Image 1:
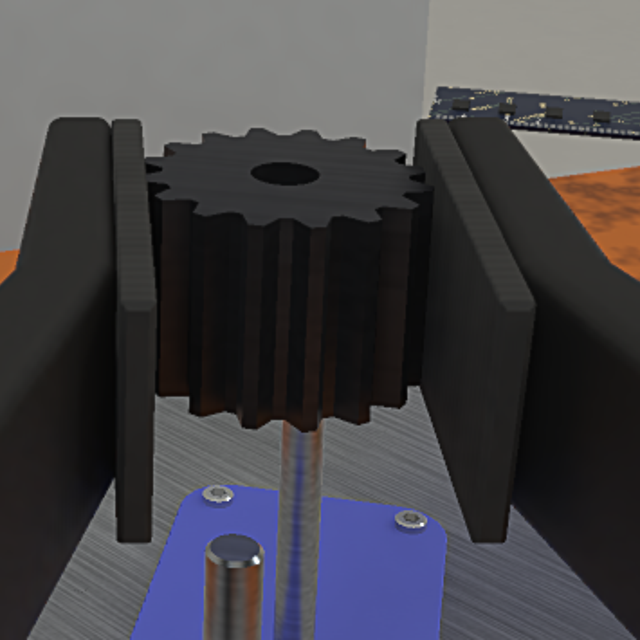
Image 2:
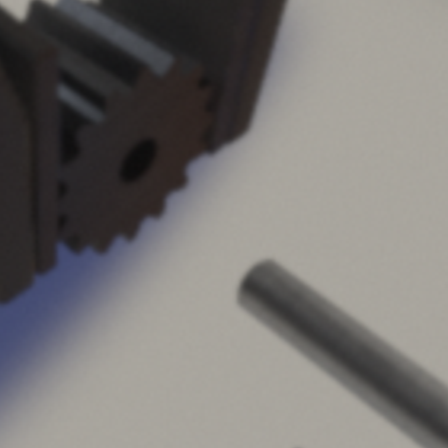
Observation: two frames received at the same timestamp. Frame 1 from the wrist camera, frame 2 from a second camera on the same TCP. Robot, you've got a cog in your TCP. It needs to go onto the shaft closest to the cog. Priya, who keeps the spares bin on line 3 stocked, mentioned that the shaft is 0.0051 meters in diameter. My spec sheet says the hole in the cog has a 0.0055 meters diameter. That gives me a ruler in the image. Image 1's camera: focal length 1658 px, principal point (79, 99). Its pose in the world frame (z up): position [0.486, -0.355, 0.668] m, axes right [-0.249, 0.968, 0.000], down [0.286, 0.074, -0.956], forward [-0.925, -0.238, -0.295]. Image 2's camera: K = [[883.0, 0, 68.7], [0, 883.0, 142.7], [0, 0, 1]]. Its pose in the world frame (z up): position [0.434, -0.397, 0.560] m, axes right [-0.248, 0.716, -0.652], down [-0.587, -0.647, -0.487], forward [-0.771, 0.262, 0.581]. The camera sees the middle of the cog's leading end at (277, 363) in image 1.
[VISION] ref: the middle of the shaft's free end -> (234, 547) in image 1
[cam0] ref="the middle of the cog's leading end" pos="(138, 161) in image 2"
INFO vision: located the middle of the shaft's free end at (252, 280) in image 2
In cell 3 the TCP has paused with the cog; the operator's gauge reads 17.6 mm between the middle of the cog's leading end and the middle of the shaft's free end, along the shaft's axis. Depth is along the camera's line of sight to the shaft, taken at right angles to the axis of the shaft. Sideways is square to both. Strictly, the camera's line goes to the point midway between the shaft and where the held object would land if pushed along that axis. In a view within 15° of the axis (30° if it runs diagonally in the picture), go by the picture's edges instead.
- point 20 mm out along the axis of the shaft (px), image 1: (241, 333)
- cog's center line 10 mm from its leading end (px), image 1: (282, 250)
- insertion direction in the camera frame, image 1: [0.00, 0.96, 0.29]
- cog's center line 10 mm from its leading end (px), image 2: (74, 115)
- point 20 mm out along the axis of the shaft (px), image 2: (100, 167)
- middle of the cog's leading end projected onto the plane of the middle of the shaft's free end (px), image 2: (274, 258)
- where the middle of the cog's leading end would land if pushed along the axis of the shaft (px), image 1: (270, 550)
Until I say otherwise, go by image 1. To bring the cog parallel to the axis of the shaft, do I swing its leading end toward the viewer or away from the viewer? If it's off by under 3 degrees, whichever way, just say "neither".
neither
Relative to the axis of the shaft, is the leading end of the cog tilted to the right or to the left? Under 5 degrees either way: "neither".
neither
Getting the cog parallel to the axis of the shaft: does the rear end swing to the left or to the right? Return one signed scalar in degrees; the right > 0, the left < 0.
0
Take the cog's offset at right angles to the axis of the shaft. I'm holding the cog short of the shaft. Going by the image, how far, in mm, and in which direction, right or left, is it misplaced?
3.0 mm, right
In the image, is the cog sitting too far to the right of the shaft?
Yes
